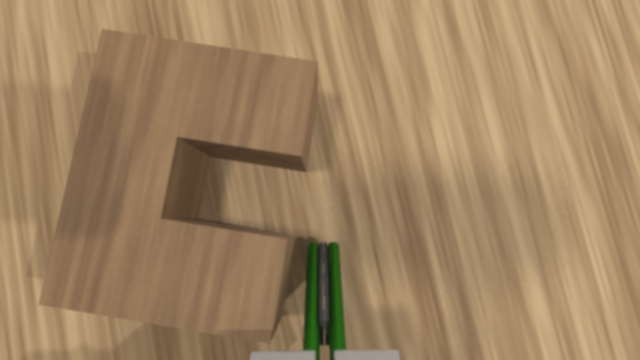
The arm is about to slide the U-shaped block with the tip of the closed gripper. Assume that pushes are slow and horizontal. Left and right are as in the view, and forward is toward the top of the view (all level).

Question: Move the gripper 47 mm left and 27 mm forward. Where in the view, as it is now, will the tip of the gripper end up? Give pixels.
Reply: (177, 170)

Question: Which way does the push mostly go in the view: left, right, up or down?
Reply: left

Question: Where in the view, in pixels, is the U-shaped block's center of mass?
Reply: (192, 184)

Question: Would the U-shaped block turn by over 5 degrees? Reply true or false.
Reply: false
